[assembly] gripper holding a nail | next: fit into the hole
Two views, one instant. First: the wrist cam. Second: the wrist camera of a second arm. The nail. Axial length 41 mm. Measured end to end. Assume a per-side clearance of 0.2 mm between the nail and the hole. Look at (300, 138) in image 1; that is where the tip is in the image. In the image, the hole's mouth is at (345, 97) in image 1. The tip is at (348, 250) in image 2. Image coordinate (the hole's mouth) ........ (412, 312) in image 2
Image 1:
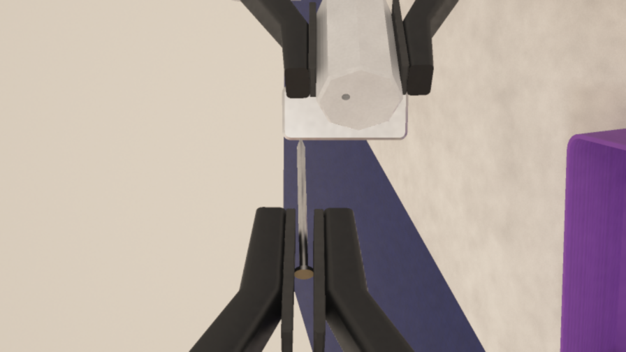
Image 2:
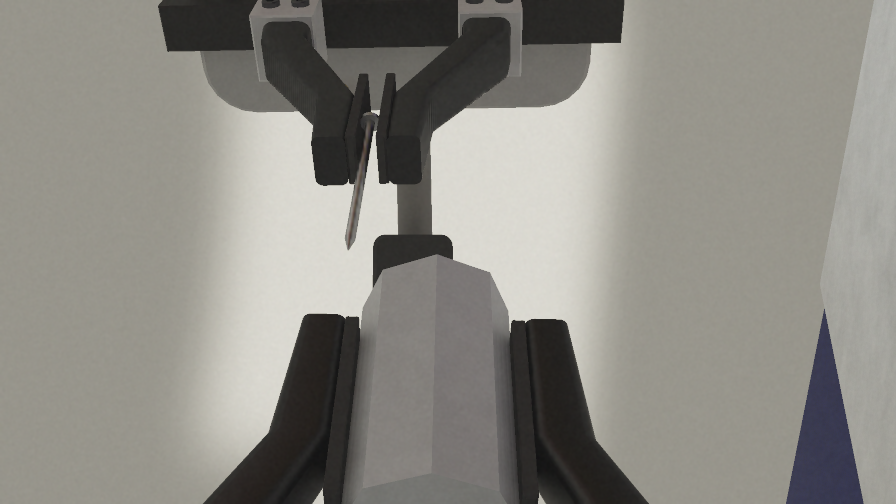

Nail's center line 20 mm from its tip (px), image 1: (302, 199)
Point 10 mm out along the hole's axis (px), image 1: (347, 121)
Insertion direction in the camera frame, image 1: [0.00, -0.75, 0.66]
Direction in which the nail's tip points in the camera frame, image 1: [-0.03, -0.78, 0.62]
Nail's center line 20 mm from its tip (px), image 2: (360, 181)
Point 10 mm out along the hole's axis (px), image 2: (414, 273)
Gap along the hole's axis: 15.6 mm
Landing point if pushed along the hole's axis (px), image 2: (339, 309)
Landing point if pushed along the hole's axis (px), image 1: (301, 99)
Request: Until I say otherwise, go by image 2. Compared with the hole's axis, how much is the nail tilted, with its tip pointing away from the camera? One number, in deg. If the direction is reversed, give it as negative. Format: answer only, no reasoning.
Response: 3
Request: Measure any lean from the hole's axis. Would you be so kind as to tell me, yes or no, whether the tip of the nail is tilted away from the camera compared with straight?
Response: Yes
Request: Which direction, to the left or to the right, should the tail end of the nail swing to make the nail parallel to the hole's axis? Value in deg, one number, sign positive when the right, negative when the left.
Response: -1
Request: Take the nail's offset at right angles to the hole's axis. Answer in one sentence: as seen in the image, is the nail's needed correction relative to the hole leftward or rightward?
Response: Its needed correction is rightward.
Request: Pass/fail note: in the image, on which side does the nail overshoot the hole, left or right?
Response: Left
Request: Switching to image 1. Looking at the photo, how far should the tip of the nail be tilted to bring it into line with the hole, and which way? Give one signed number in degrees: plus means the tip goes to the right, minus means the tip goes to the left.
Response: 2°
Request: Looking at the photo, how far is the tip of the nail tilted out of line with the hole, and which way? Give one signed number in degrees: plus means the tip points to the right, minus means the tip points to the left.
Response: -2°
